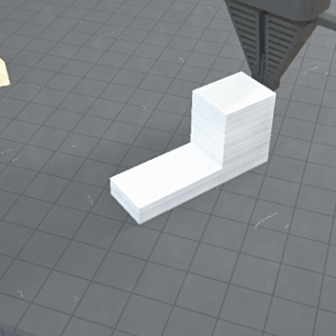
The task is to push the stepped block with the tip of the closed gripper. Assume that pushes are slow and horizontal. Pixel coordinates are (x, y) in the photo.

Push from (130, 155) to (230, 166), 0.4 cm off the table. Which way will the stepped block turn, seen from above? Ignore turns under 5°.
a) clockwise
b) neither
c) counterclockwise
c
